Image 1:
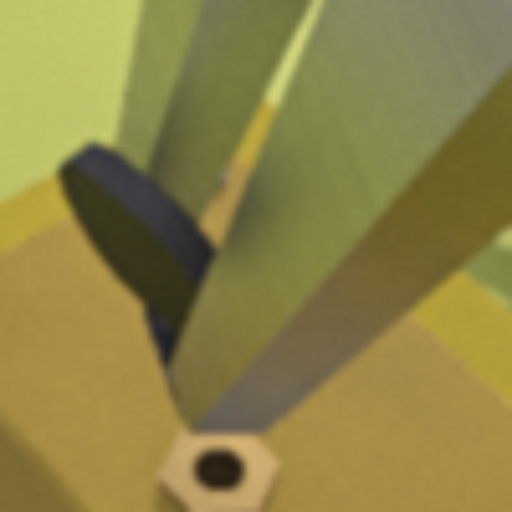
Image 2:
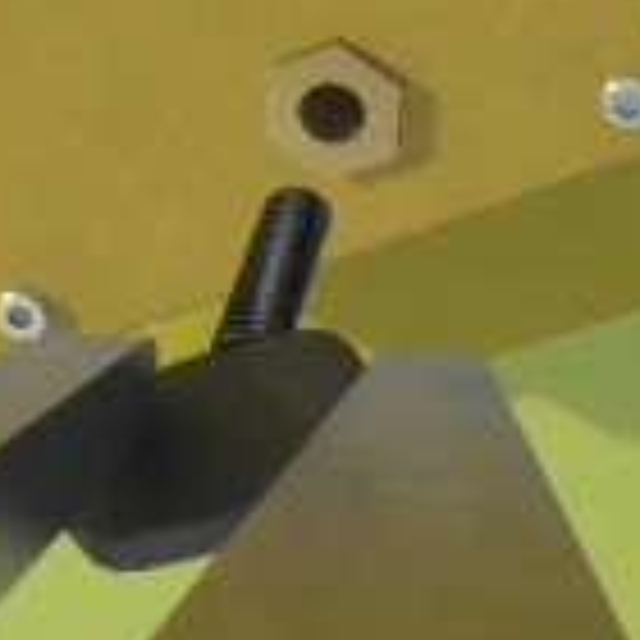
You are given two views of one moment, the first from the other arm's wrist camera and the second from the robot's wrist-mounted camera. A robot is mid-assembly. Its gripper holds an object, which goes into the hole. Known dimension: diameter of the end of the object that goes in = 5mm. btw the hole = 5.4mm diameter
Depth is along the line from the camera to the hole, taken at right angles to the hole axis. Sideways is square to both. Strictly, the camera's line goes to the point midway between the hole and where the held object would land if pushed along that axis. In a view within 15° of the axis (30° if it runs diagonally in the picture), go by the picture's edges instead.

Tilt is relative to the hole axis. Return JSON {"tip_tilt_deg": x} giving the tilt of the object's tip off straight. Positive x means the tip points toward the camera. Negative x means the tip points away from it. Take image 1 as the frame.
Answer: {"tip_tilt_deg": -2.9}
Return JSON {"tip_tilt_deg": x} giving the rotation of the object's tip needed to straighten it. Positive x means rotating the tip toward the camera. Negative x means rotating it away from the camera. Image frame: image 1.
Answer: {"tip_tilt_deg": 2.9}
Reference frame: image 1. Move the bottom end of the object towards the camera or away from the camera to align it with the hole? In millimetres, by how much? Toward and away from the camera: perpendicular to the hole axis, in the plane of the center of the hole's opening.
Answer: 0.6 mm away
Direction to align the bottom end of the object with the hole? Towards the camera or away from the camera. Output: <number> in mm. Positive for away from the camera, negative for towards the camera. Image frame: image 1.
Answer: +0.6
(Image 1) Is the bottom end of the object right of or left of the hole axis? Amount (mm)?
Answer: 1.9 mm left
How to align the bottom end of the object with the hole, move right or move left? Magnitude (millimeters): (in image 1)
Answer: 1.9 mm right
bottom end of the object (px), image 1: (202, 404)
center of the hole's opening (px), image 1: (219, 469)
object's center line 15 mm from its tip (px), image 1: (170, 303)
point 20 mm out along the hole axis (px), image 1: (227, 340)
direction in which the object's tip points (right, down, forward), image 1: [0.18, 0.49, 0.85]
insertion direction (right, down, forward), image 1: [-0.03, 0.53, 0.84]
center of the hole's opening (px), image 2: (332, 114)
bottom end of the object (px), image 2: (298, 210)
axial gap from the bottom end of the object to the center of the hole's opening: 11.3 mm
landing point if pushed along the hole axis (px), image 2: (333, 136)
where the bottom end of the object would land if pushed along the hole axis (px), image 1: (199, 473)
